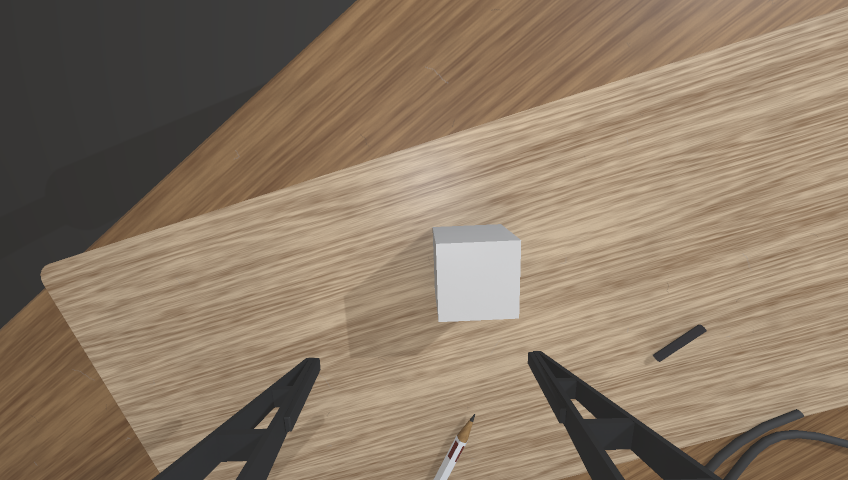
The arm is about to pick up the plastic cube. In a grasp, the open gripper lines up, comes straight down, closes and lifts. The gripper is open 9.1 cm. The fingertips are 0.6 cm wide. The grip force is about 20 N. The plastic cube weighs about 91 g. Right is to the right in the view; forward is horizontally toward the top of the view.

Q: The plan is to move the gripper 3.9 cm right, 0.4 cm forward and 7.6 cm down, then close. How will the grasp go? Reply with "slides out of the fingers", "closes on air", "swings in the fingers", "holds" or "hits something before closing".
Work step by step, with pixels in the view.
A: Open fingertips: (413, 288) and (551, 284)
Their height above the table: 1.6 cm
Way in: clear.
The fingers overlap it by 3.0 cm from their tips.
Width at the pads: 4.7 cm
Once gripped, the pads press on it about 5° from head-on.
Weight: about 91 g
Center of mass: (472, 269), 1.5 cm horizontally from the middle of where it's gripped
The pads can hold that.
Answer: holds

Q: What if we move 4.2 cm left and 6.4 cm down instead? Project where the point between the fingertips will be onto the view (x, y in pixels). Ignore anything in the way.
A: (354, 301)

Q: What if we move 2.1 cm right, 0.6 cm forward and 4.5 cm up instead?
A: (496, 427)

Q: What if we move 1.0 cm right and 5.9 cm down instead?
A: (439, 304)

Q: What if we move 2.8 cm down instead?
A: (423, 329)

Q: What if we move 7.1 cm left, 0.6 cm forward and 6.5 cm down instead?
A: (307, 292)

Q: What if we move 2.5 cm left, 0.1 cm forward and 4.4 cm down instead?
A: (379, 314)
